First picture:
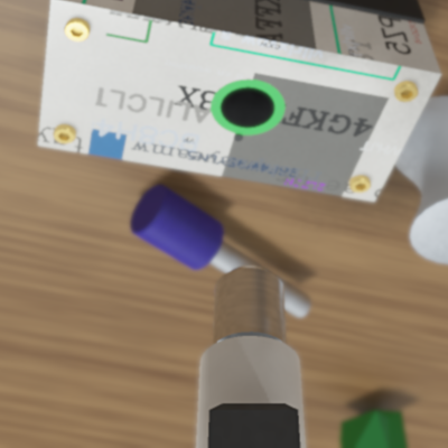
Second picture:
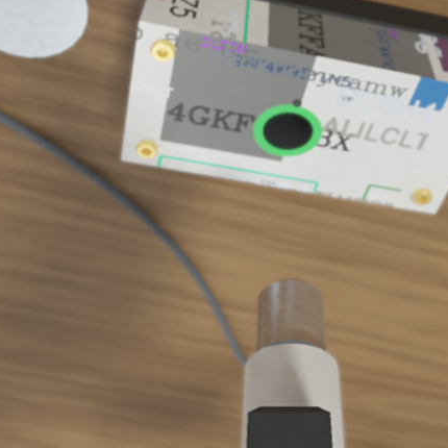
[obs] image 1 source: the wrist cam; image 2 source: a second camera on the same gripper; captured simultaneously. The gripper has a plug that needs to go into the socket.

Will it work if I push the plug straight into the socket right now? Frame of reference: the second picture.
Yes. It's lined up and straight, so guide it straight in.
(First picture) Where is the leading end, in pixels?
[249, 280]
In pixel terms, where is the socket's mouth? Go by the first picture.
[247, 107]
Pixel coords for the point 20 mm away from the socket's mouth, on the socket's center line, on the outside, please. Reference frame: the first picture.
[248, 180]
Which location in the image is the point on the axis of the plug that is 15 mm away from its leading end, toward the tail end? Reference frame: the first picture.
[250, 370]
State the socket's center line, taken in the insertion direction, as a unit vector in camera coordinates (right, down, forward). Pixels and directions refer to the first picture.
[0.01, -0.60, 0.80]
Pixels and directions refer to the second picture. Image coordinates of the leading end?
[290, 291]
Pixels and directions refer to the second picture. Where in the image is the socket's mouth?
[287, 131]
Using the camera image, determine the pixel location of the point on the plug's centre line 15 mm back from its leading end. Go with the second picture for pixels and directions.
[291, 375]
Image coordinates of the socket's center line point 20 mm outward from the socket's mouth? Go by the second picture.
[288, 198]
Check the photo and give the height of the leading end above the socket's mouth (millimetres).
41.4 mm
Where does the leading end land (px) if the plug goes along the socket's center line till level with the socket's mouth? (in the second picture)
[288, 131]
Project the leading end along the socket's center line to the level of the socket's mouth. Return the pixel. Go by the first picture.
[247, 107]
